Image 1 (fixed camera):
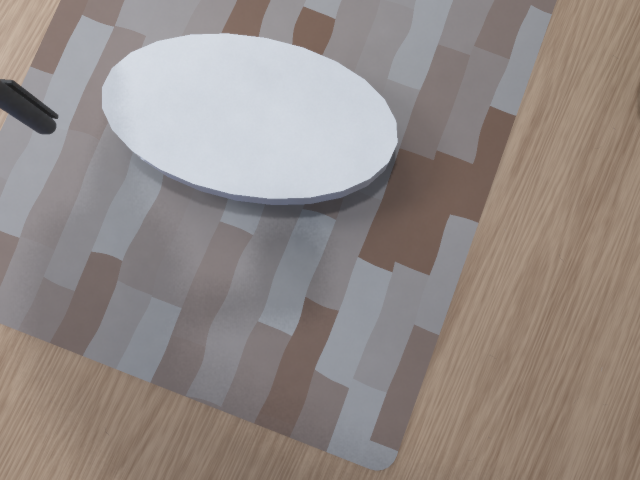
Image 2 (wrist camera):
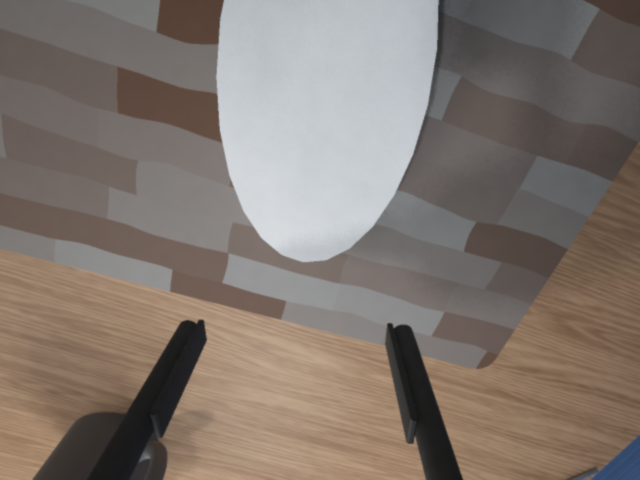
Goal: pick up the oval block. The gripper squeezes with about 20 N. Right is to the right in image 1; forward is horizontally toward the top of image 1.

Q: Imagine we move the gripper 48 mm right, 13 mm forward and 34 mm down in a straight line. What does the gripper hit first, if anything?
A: Nothing
